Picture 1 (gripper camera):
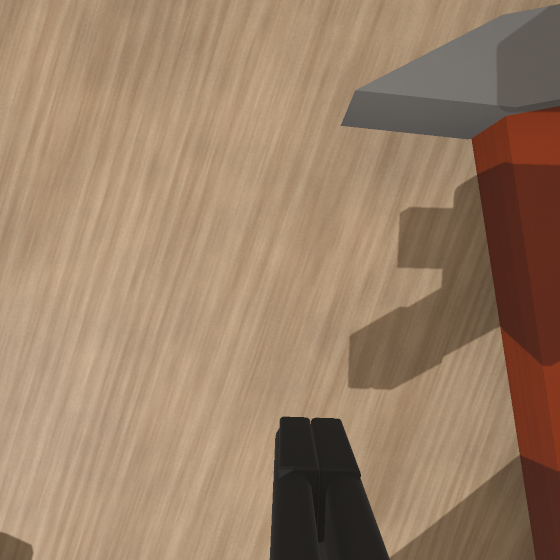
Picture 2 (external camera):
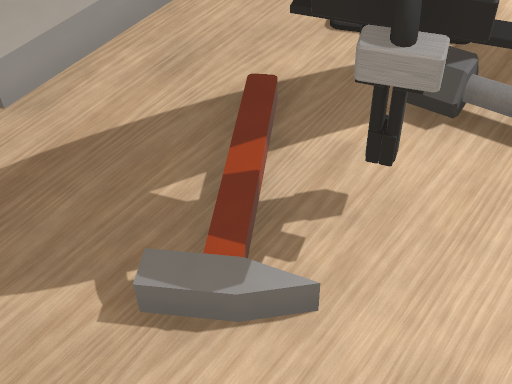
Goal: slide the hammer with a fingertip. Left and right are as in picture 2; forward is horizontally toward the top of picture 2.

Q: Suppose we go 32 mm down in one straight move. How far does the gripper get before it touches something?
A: All the way
